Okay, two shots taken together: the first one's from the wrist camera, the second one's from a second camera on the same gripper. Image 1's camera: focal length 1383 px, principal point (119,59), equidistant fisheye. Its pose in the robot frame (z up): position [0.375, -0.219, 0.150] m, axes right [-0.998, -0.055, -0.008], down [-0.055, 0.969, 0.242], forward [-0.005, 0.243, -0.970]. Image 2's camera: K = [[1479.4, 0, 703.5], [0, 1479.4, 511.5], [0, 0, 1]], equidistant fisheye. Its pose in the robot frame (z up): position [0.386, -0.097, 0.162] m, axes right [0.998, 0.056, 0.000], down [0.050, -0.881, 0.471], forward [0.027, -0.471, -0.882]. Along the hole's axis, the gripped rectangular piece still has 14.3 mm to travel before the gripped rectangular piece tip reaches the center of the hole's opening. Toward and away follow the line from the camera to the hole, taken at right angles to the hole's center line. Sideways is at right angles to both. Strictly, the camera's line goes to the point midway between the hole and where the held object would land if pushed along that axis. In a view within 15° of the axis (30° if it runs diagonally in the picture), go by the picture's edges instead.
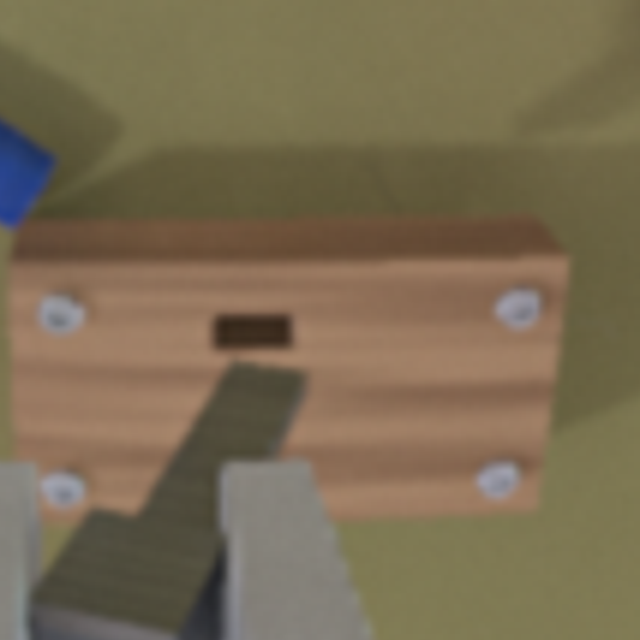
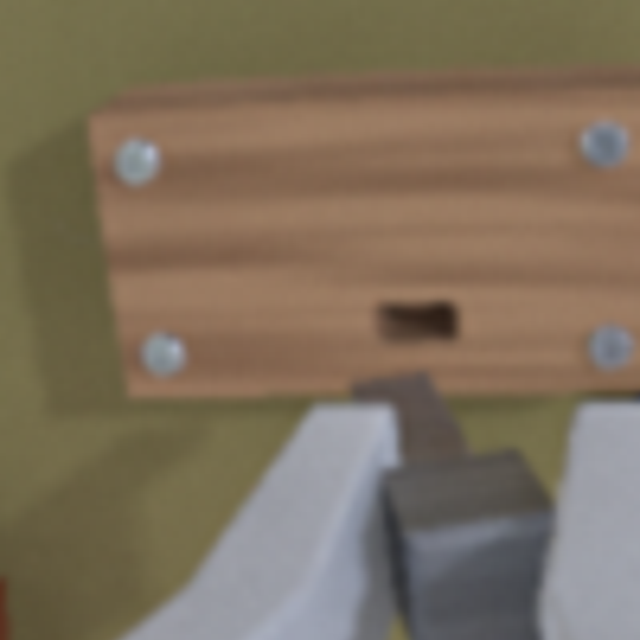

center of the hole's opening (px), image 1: (255,333)
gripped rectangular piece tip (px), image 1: (269,377)
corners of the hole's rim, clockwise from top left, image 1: (213,315), (298,314), (296,350), (212,351)
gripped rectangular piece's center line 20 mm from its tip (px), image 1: (208,487)
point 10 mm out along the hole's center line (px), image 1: (263,374)
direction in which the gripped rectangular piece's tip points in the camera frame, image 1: [0.35, -0.28, 0.89]
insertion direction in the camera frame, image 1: [0.01, -0.24, 0.97]
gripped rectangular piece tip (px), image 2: (390,391)
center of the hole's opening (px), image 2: (415,323)
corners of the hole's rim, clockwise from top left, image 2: (372,304), (455,303), (458,341), (375,342)
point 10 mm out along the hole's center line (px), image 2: (398,358)
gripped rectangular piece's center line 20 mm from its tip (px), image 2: (425,463)
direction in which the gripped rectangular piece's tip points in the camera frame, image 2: [-0.34, -0.39, 0.85]
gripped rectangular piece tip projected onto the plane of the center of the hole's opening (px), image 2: (415,338)
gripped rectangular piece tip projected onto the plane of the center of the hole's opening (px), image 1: (257,317)
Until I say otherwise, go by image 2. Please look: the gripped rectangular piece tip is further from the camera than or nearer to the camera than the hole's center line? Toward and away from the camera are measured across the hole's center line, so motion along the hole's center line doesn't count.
further
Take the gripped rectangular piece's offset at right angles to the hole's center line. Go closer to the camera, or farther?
Closer.
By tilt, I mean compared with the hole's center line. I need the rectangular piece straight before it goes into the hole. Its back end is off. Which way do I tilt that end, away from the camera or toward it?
Away from the camera.
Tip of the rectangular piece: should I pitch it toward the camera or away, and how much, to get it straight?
Toward, 13°
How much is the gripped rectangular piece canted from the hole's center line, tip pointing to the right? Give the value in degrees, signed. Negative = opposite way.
-16
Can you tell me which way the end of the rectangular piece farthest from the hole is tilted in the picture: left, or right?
Right
